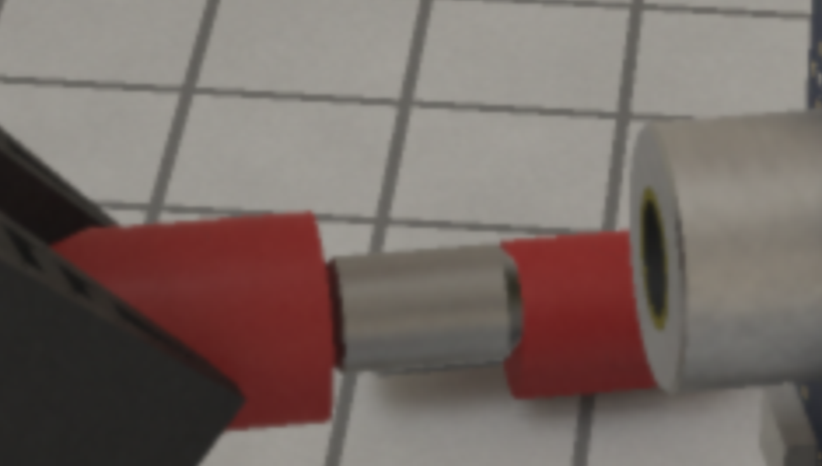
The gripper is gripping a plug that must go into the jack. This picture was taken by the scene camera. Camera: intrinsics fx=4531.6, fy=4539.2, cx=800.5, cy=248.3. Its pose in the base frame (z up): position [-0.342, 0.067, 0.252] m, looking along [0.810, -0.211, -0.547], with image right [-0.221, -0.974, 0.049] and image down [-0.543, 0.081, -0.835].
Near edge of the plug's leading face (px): (522,299)
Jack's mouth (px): (654,258)
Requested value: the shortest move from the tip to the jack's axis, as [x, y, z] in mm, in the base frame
[2.9, 0.0, 0.6]
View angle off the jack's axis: 80°
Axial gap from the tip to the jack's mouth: 10.6 mm
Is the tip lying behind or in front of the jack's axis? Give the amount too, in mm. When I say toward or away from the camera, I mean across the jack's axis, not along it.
In front, 2.1 mm
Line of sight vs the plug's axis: 81°
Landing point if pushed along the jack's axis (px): (662,287)
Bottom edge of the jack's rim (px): (659,318)
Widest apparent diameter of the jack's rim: 119 px
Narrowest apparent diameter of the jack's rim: 21 px
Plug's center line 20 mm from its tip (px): (234,324)
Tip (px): (516,300)
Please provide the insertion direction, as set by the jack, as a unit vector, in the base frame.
[0.00, -1.00, 0.00]
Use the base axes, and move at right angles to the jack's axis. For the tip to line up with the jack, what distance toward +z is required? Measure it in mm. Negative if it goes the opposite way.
0.6
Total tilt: 0°
